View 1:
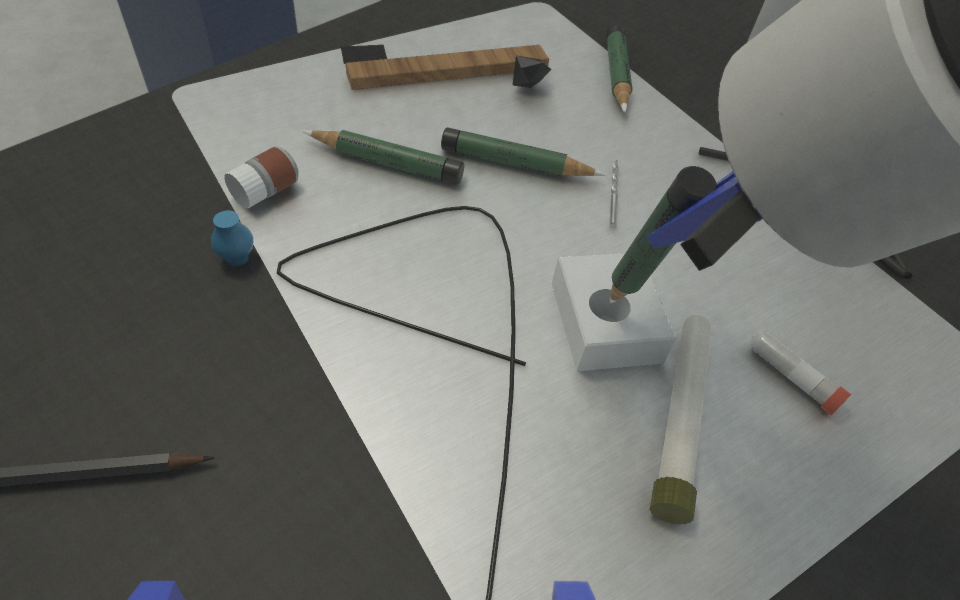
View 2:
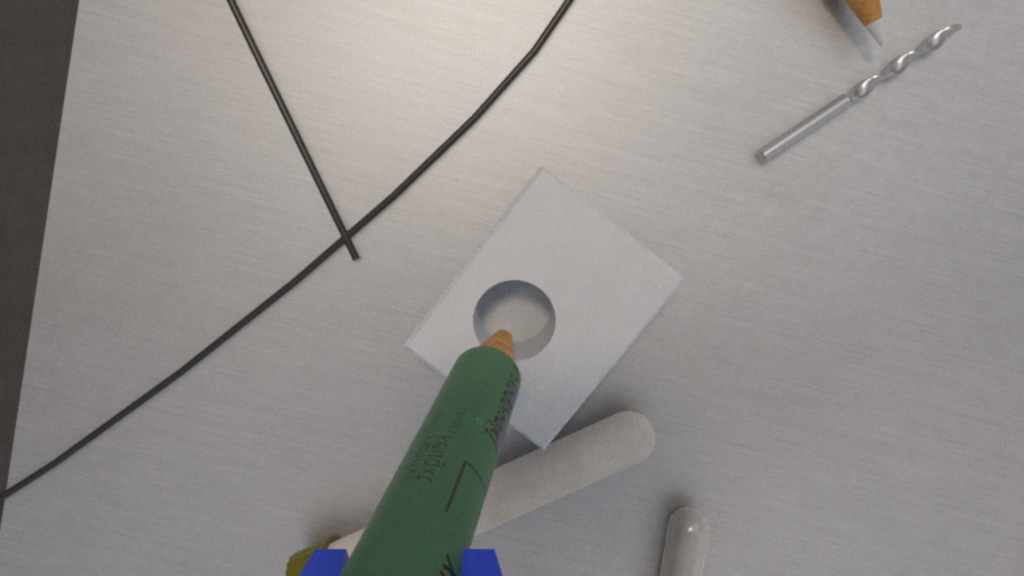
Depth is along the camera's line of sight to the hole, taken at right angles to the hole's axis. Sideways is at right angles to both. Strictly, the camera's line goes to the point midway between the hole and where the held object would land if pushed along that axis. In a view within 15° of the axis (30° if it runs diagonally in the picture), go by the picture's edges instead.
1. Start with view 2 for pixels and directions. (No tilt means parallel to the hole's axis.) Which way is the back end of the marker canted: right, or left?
It's canted left.
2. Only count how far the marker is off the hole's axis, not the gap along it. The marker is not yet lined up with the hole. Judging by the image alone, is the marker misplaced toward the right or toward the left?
Toward the left
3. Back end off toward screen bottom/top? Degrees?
Toward screen bottom, 12°
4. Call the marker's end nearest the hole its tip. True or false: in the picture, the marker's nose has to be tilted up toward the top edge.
False
